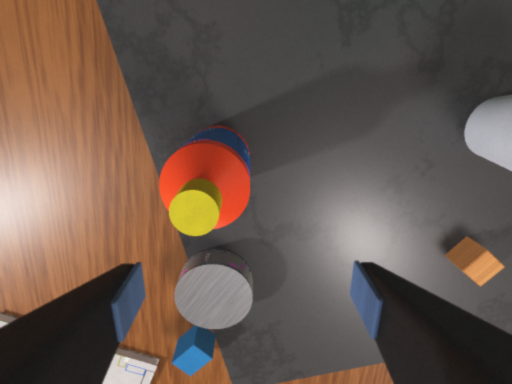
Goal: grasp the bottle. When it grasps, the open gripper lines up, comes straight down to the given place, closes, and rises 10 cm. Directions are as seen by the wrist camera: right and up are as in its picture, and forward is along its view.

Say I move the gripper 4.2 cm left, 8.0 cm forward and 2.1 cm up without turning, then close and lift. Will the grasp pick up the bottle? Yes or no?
Yes

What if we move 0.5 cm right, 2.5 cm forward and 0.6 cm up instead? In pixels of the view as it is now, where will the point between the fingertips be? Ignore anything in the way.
[261, 245]

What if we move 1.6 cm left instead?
[200, 278]
